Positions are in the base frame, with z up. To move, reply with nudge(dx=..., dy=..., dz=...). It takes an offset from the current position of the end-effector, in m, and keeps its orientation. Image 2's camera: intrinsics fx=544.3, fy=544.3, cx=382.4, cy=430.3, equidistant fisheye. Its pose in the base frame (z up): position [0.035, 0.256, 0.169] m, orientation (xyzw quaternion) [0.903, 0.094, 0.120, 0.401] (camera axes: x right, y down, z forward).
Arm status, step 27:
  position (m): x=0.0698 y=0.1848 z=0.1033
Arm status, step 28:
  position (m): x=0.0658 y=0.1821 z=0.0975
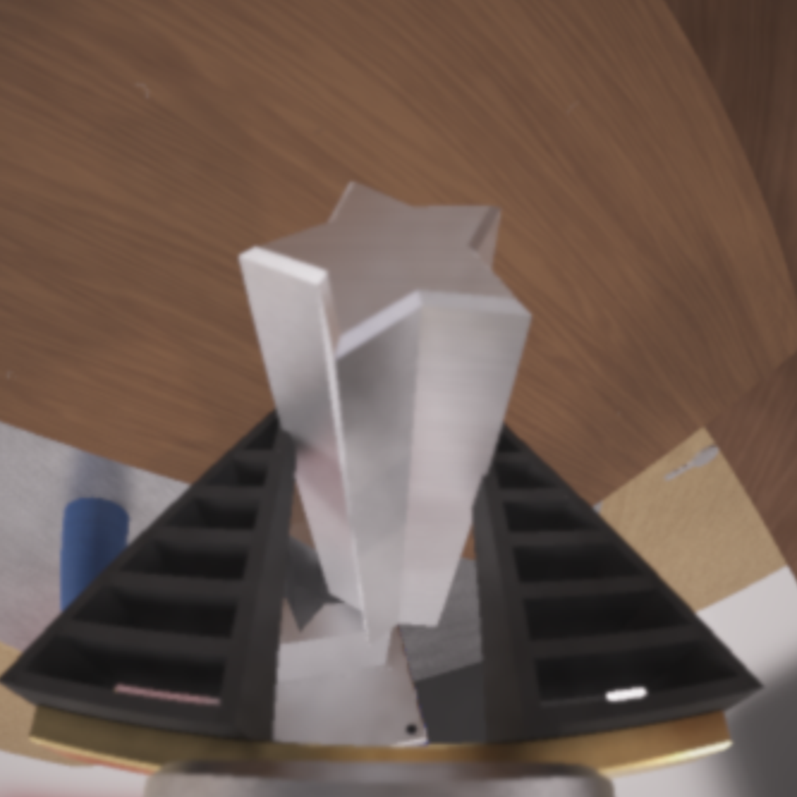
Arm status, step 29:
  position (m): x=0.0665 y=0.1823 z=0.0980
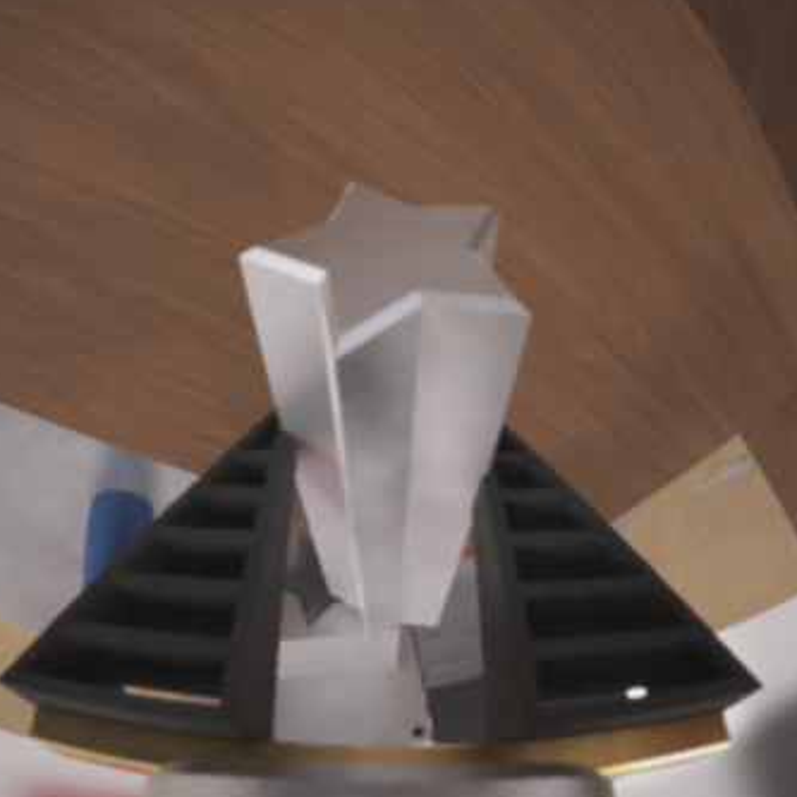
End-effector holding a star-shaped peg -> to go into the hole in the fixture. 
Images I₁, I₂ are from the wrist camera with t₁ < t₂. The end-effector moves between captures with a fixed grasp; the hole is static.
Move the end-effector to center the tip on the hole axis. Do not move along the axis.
nudge(dx=-0.0212, dy=-0.0059, dz=-0.0117)
